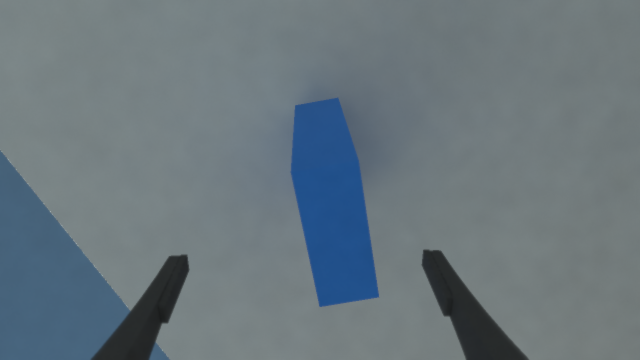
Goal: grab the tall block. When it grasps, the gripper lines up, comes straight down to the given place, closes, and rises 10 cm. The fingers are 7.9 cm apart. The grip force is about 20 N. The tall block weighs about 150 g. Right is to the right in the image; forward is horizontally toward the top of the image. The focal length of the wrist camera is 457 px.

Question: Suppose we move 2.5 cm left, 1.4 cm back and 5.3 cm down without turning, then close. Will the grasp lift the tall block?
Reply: No

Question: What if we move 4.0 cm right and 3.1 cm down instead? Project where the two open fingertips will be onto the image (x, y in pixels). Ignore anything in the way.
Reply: (308, 217) and (501, 214)

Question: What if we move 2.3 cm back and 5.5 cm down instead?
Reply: (221, 239) and (389, 236)

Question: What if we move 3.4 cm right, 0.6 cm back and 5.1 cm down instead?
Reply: (294, 207) and (469, 204)
